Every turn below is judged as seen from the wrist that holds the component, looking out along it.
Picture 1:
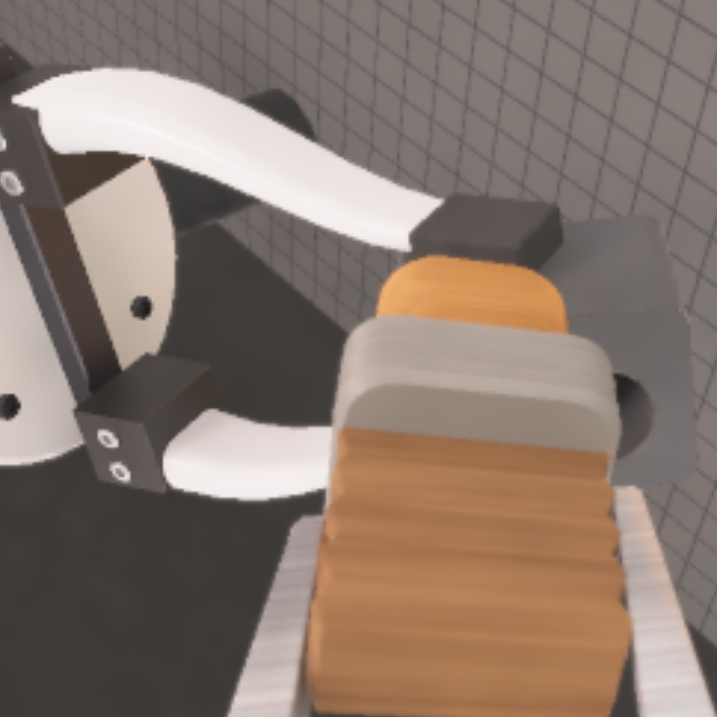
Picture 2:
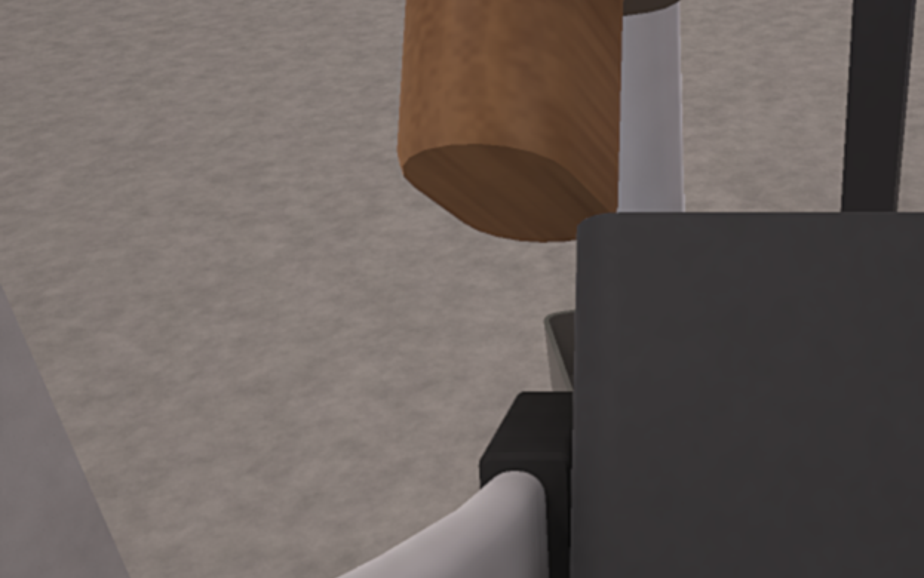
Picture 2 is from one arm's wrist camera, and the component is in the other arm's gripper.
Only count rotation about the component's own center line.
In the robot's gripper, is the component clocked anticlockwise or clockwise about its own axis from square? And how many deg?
Clockwise, 13°
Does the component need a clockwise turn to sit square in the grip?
No
